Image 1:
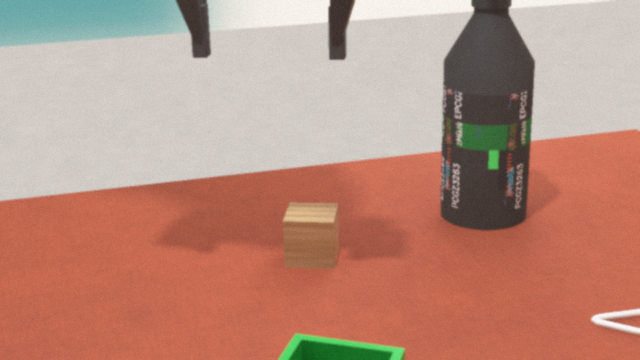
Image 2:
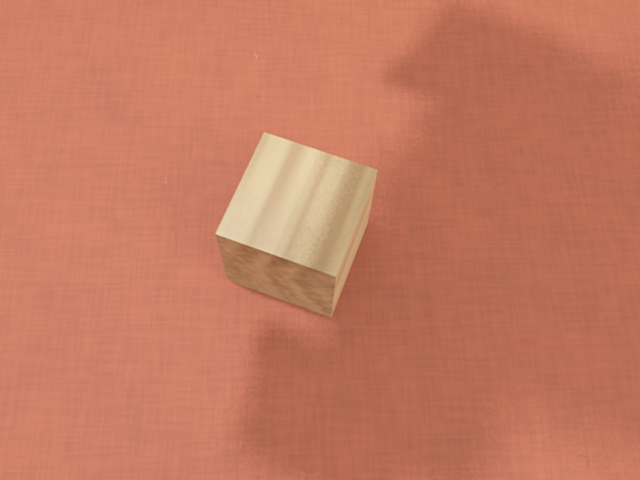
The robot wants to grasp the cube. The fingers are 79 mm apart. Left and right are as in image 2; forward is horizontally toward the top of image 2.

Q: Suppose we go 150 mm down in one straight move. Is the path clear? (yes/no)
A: yes
